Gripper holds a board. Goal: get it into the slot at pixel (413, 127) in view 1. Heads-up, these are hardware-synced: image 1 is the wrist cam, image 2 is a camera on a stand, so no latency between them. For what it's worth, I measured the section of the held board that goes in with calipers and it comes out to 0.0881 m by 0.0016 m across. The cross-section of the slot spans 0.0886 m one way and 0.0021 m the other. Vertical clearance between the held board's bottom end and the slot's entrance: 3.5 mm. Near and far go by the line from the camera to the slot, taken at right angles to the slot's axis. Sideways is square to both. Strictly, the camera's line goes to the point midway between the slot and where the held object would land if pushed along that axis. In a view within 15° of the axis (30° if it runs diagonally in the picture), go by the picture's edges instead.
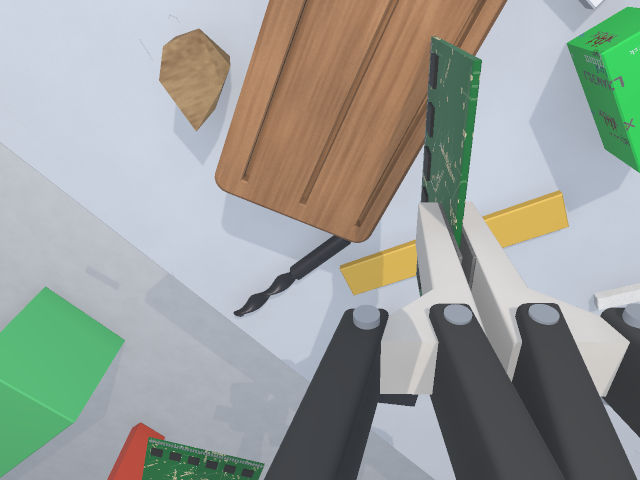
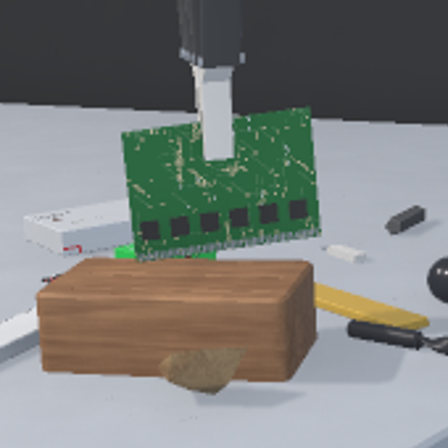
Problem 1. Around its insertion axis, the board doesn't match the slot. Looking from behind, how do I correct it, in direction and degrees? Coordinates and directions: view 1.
Clockwise by 26°
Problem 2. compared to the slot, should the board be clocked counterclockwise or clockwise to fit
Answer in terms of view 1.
clockwise
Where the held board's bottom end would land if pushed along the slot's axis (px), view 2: (229, 256)
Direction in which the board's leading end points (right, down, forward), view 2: [0.12, 0.98, 0.18]
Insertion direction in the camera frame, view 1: [0.06, -0.53, 0.85]
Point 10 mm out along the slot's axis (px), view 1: (417, 136)
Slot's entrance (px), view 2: (199, 261)
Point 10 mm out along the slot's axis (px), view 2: (198, 240)
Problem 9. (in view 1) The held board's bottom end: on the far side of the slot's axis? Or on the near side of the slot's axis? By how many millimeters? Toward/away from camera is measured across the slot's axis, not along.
Far side, 16 mm
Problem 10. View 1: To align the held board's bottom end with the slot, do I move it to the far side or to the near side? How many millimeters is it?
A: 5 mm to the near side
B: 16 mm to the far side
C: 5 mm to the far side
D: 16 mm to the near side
D
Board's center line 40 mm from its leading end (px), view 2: (220, 165)
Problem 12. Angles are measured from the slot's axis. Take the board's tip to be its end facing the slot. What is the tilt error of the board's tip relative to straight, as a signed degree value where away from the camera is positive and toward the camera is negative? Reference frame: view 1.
+3°
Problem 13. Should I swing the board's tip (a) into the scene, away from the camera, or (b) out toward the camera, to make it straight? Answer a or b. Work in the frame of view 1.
b
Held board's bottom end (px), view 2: (229, 249)
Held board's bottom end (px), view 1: (424, 171)
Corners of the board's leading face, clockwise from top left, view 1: (430, 43), (435, 43), (420, 269), (416, 269)
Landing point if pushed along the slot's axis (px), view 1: (423, 167)
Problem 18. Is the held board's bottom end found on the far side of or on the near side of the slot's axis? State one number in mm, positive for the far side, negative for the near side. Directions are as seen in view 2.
7
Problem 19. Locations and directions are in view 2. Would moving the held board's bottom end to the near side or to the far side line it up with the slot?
Near side
